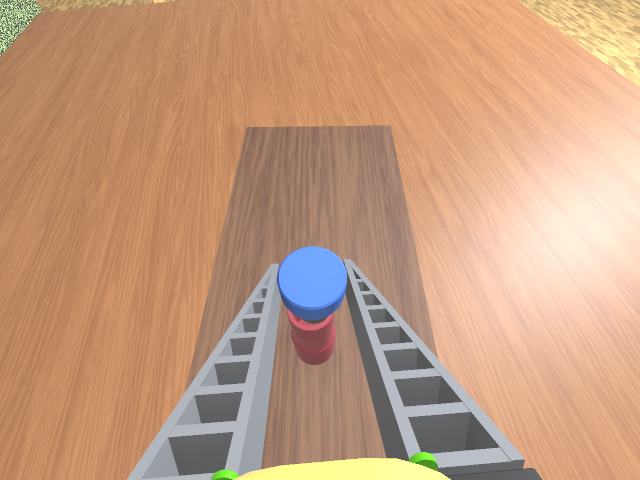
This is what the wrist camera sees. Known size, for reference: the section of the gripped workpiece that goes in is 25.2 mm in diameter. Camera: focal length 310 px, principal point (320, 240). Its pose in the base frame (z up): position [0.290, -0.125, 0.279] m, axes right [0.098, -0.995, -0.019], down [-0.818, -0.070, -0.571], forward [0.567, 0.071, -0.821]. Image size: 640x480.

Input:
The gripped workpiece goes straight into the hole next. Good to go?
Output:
No. Tilt the gripped workpiece's rear end 2° farther from the camera, pivoting on its tip. Shift the gripped workpiece 2.3 mm left and 6.1 mm farther from the camera. Then push it straight in.

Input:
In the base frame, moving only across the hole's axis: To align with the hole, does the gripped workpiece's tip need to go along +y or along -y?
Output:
+y

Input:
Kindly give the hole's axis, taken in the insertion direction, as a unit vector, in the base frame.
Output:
[0.00, 0.00, -1.00]

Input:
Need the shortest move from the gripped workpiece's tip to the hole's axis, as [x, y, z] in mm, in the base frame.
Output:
[5.5, 3.5, 0.0]
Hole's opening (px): (310, 307)
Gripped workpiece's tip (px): (314, 307)
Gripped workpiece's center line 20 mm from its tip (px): (313, 294)
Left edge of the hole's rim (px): (291, 309)
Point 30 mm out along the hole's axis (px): (308, 287)
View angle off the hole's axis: 23°
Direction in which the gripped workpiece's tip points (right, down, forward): [0.01, 0.54, 0.84]
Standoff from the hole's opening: 14.4 mm
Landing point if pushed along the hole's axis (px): (314, 315)
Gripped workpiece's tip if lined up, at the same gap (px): (309, 298)
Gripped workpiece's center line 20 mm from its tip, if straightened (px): (312, 293)
